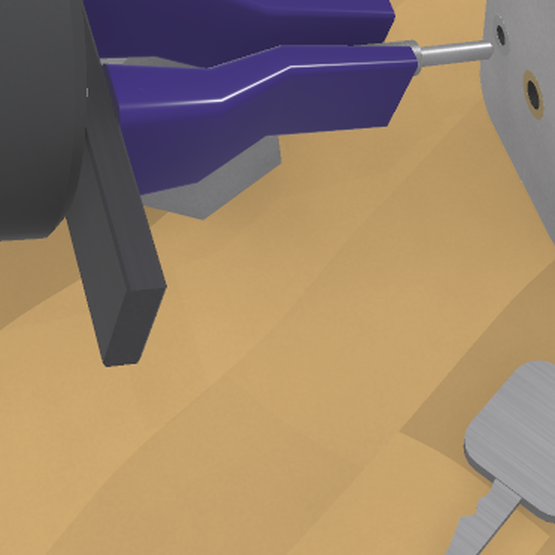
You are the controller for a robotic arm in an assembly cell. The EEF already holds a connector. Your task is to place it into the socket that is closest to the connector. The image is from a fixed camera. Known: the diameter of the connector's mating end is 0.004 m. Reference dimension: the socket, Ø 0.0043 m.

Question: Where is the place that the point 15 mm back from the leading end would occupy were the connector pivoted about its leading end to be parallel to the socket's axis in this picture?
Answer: (421, 67)
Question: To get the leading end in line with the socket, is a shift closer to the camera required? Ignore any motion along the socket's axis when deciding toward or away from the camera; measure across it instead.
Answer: yes
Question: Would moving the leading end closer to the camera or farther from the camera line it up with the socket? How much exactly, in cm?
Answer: closer, 0.27 cm
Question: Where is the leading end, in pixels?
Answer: (489, 49)
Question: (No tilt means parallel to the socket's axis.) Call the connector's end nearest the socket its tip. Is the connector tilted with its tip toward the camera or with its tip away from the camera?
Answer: It's tilted 15° with its tip away from the camera.
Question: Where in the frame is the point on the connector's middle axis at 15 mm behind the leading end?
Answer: (426, 56)
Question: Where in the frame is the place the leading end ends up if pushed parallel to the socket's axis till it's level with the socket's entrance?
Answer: (499, 46)
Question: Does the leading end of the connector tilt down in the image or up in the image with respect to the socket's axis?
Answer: down
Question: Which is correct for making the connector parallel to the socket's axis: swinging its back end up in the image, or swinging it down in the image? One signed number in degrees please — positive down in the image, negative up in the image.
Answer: +7
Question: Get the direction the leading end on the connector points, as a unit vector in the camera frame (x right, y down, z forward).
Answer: [0.88, -0.17, 0.45]
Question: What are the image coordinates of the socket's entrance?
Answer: (501, 35)
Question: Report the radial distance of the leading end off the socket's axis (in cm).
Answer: 0.34 cm
